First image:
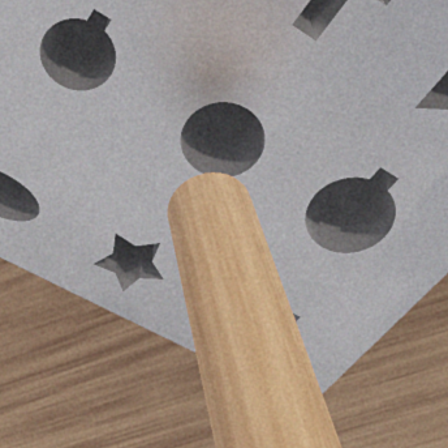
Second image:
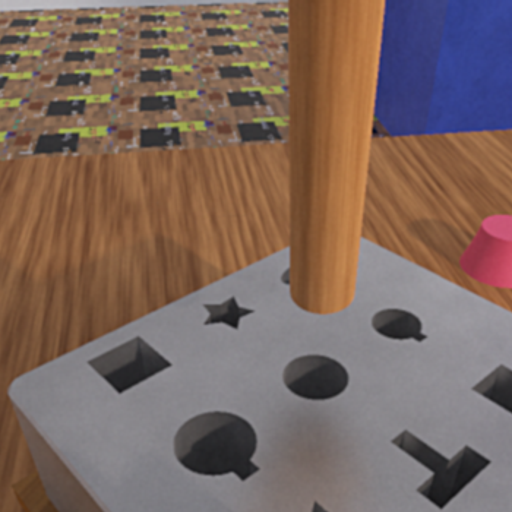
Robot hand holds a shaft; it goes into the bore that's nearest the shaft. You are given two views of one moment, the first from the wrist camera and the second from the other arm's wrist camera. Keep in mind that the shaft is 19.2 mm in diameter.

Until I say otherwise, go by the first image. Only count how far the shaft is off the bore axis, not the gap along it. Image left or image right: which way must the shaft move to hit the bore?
Image right
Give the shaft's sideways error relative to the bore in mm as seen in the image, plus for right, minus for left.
-3.9 mm
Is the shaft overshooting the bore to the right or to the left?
left
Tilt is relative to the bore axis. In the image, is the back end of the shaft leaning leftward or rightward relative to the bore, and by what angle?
Rightward, 8°
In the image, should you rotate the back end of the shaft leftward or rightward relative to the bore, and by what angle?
Leftward, 8°
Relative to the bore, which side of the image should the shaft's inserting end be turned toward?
Right
